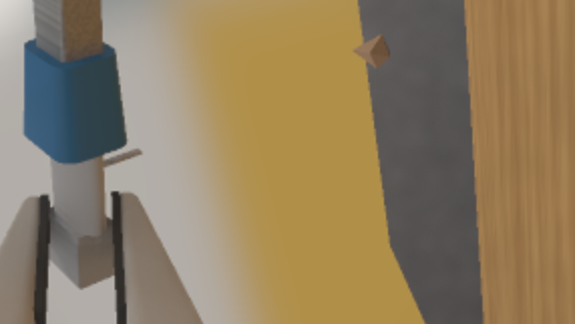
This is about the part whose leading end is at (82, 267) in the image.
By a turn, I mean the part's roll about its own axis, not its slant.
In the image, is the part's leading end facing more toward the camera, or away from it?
away

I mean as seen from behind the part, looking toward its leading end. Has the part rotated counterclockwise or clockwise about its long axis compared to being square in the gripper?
counterclockwise

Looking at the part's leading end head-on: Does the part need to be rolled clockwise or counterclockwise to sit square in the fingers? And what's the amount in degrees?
counterclockwise, 31.1°
